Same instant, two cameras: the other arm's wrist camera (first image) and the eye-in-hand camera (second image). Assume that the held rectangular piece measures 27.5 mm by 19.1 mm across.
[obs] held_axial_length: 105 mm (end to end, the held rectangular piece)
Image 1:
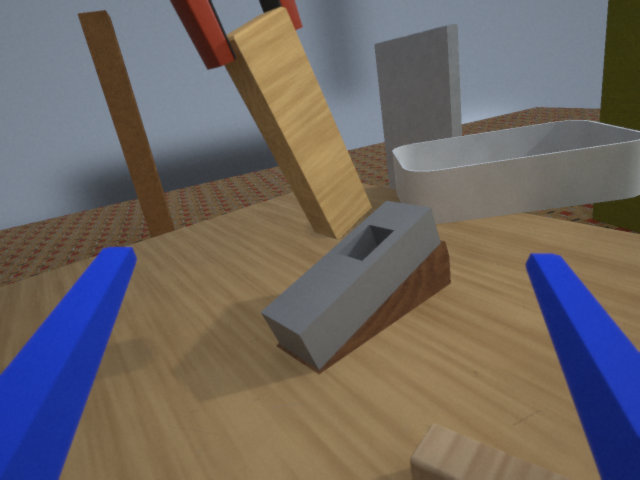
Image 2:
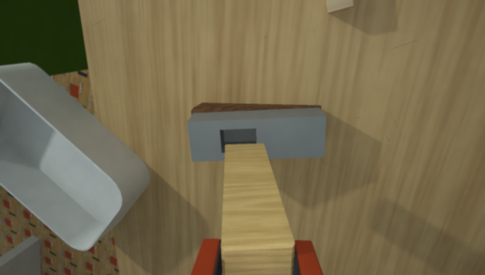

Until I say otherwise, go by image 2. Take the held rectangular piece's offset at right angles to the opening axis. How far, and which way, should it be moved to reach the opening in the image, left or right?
5.5 mm left
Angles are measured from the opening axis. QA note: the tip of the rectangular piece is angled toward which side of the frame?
Left
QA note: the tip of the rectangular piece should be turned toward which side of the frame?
Right
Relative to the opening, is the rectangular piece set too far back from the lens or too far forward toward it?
Too far back from the lens, 4.7 mm.
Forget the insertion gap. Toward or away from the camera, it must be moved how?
Toward the camera
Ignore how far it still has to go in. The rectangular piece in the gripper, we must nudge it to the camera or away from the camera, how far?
To the camera, 4.7 mm.
